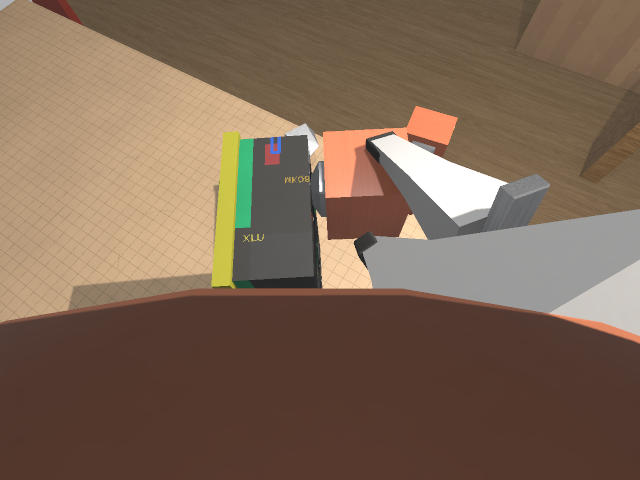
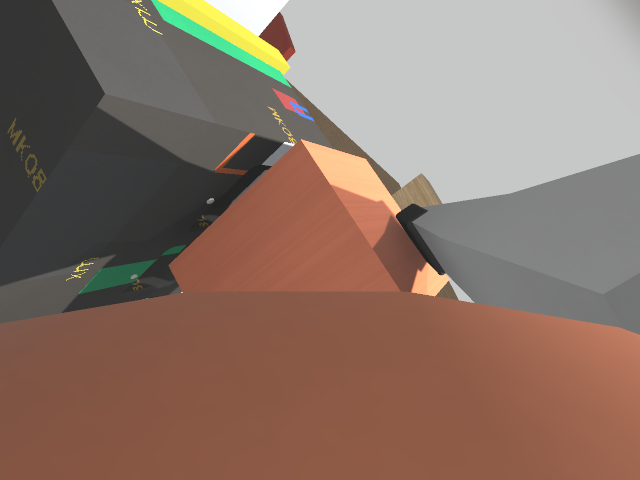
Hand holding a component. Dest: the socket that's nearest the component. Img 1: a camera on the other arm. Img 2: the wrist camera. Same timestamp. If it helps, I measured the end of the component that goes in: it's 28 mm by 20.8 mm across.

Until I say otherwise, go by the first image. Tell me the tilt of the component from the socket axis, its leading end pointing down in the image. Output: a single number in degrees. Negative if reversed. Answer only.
-1

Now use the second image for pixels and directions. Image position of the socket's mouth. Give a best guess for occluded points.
[244, 200]

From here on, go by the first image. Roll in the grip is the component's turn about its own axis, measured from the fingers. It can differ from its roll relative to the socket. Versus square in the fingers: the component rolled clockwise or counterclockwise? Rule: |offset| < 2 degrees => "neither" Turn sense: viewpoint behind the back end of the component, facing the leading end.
counterclockwise

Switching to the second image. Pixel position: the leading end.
[259, 187]

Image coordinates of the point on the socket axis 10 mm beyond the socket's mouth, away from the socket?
[261, 228]

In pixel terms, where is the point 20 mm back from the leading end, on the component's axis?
[295, 245]

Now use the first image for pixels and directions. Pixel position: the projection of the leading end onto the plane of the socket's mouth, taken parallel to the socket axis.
[311, 190]

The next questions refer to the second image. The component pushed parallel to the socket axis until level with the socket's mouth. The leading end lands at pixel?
[259, 186]

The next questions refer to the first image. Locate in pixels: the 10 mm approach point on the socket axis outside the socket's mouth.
[329, 195]

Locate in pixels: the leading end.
[311, 190]

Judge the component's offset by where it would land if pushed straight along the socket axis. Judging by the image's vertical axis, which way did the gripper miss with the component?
Up

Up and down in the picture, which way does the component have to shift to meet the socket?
Down

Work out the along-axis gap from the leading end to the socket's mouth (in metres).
0.0003

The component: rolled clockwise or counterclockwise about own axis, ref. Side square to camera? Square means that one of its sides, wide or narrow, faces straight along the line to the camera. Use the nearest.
clockwise

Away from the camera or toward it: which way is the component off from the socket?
toward

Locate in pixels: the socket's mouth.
[312, 196]

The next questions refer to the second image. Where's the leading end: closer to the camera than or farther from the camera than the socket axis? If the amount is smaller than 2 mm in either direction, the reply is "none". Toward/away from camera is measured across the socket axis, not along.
closer

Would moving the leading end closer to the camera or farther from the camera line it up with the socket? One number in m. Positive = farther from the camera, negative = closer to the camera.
0.0034

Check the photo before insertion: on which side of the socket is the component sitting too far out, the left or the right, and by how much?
The right, 5.7 mm

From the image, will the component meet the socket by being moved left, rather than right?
Yes
